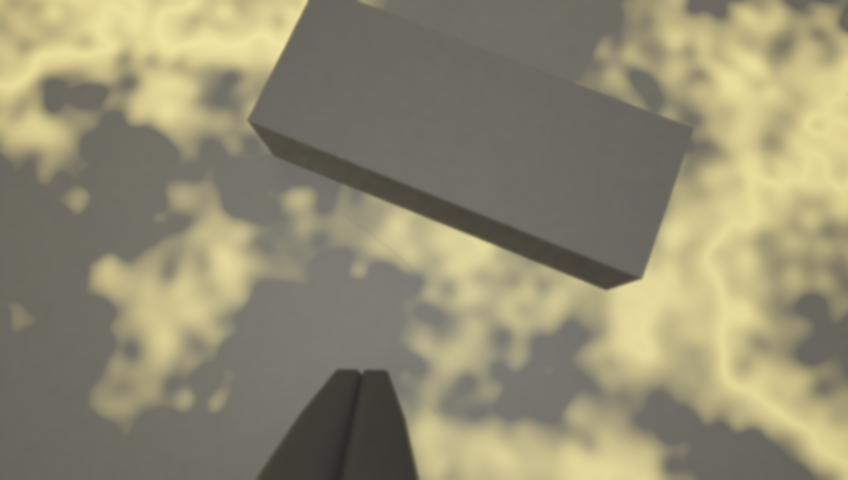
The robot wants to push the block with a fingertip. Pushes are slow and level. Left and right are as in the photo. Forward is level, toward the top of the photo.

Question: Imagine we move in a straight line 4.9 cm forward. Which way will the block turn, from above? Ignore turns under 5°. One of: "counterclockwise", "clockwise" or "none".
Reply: clockwise

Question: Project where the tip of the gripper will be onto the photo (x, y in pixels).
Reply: (368, 135)

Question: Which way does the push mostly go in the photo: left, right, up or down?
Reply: up

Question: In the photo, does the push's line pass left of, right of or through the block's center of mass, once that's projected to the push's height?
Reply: Left of it
